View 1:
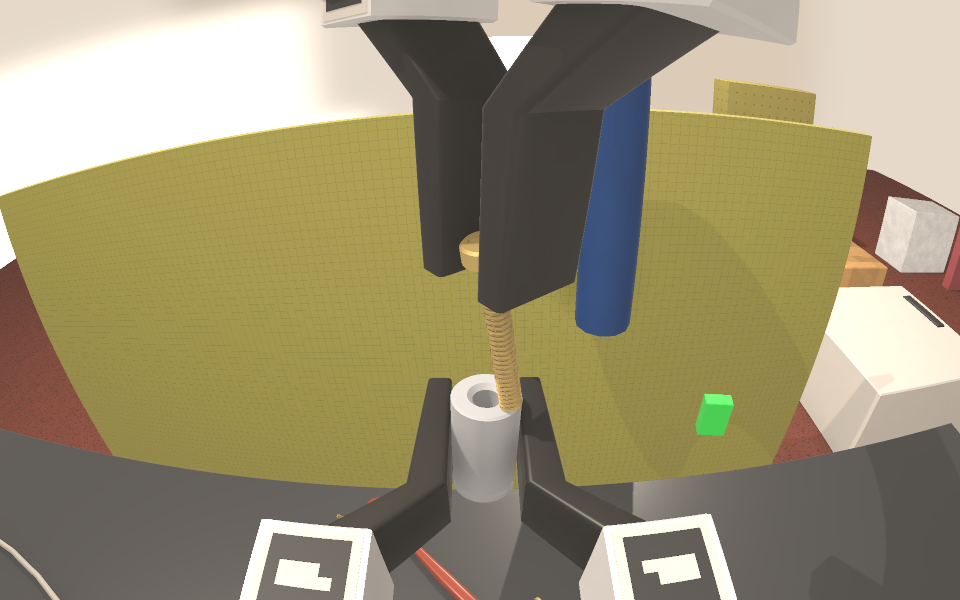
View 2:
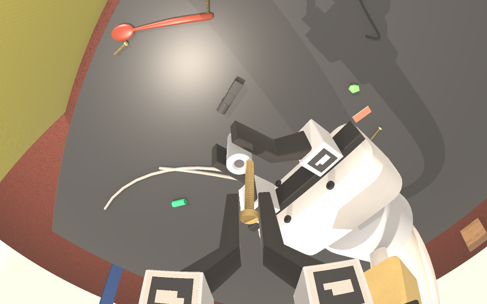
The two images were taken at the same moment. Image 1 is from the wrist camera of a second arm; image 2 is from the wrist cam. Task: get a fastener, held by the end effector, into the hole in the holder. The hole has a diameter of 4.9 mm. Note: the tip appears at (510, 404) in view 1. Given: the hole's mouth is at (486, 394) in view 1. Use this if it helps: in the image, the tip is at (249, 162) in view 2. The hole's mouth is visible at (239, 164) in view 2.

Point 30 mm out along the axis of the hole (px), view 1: (491, 230)
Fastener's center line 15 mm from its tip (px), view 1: (500, 333)
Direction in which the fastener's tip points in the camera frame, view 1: [0.14, 0.83, 0.54]
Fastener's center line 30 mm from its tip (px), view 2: (249, 218)
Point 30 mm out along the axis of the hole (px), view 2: (240, 213)
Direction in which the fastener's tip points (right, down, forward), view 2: [0.02, -0.69, 0.72]
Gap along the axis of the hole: 0.0004 m
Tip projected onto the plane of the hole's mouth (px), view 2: (249, 162)
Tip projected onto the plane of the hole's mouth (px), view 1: (510, 406)
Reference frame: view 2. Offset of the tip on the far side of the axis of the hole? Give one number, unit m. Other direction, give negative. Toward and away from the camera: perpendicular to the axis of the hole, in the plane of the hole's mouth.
-0.0012
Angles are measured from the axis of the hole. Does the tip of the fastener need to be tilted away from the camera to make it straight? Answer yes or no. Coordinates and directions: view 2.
yes
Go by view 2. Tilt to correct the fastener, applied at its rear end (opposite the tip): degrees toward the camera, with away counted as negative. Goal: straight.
9°
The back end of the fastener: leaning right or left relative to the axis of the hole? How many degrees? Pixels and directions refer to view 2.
Left, 3°
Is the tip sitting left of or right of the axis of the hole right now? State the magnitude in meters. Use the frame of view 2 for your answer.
Right, 0.0048 m
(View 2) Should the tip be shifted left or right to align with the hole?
Left
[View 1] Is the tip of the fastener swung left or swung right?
It's swung right.
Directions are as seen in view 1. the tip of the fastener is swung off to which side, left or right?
right
